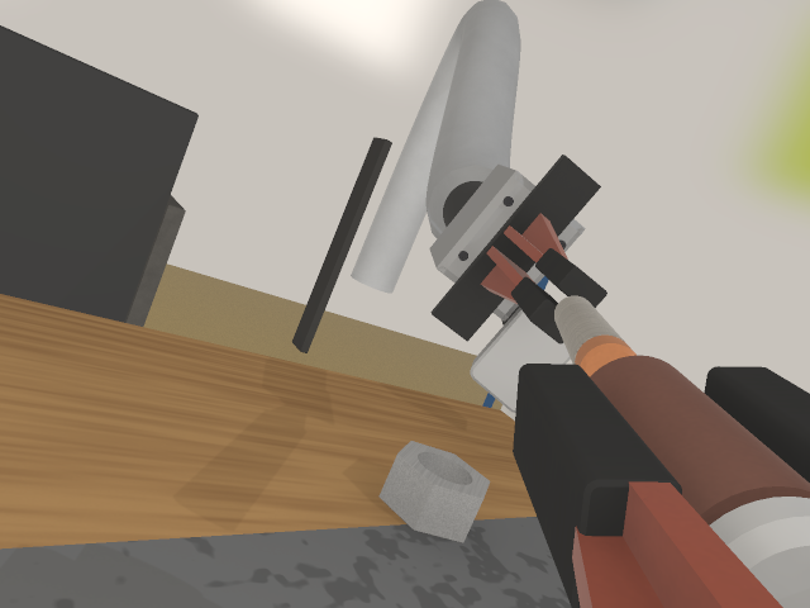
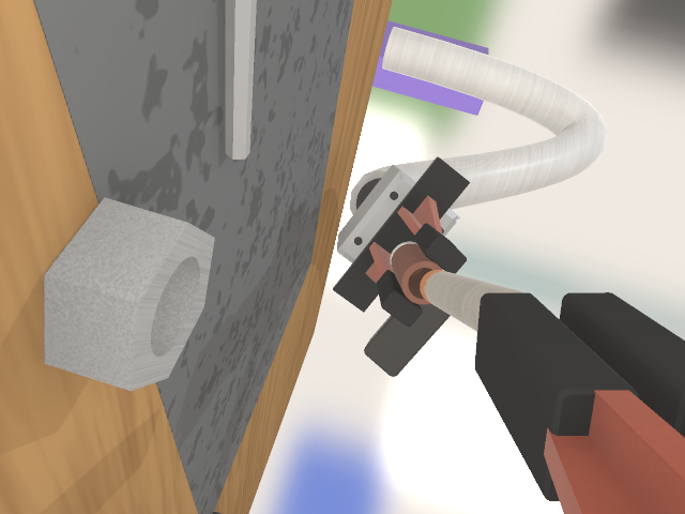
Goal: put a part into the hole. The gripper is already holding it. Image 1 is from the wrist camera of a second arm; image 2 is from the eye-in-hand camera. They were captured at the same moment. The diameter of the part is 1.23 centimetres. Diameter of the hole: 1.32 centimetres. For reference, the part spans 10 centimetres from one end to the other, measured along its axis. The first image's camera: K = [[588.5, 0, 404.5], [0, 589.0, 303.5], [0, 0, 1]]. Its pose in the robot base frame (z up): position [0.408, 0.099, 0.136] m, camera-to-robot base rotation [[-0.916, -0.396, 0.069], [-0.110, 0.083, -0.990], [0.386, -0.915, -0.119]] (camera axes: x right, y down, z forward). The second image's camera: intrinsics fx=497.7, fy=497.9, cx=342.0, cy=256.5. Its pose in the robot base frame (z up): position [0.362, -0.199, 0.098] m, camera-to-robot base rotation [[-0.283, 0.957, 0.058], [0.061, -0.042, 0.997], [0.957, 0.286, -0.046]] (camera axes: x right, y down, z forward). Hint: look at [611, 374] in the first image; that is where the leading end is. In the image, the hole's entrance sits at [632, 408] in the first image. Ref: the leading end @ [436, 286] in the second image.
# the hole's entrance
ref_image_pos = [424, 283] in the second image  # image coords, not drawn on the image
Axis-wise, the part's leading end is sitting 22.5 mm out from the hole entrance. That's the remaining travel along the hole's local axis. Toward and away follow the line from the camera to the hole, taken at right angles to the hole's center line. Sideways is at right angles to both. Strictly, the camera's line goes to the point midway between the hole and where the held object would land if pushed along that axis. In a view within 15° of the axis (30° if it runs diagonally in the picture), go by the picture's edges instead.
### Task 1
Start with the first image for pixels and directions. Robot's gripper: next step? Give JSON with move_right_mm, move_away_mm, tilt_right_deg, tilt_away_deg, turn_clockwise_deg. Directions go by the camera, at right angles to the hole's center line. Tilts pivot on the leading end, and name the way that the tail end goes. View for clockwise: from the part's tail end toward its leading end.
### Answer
{"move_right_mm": -1.0, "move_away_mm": -5.1, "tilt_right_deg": -3, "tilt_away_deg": -10, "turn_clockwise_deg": 0}
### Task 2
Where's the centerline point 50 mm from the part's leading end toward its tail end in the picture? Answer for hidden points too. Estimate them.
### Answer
[581, 327]
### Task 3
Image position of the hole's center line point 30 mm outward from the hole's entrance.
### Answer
[581, 347]
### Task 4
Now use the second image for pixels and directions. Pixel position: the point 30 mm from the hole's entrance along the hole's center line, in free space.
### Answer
[439, 307]
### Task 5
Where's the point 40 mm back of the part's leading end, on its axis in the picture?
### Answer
[468, 300]
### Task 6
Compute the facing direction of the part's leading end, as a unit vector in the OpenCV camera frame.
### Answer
[-0.03, -0.04, 1.00]
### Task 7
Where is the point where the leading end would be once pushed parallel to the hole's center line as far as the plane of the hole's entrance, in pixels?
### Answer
[425, 271]
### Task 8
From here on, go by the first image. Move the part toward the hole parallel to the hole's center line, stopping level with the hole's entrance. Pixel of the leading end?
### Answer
[656, 426]
